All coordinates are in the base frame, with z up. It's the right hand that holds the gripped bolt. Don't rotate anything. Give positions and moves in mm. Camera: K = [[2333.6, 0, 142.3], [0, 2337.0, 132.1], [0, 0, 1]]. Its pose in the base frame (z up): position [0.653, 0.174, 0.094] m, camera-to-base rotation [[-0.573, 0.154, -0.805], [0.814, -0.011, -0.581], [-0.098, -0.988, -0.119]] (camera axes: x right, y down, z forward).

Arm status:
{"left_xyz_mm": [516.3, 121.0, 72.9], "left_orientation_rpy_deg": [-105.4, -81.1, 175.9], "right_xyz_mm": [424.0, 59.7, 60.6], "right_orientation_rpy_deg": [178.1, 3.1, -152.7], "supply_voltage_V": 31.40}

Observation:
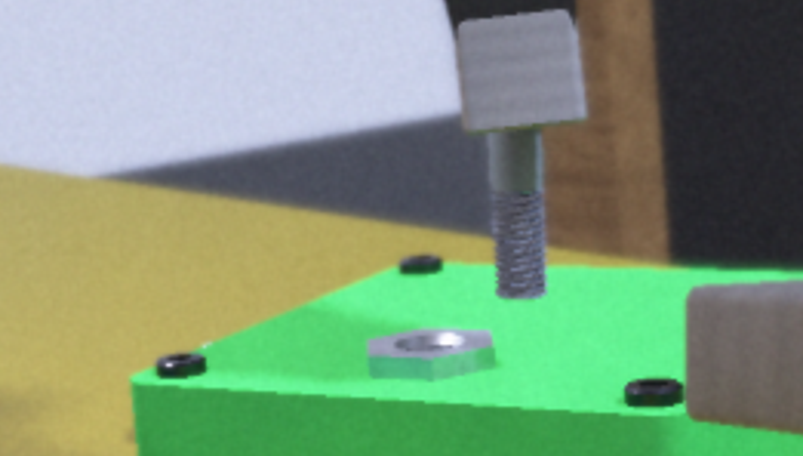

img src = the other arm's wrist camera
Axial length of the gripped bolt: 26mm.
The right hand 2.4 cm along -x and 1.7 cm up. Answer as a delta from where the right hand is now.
[-24.0, 0.0, 17.0]
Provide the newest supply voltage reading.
31.40 V
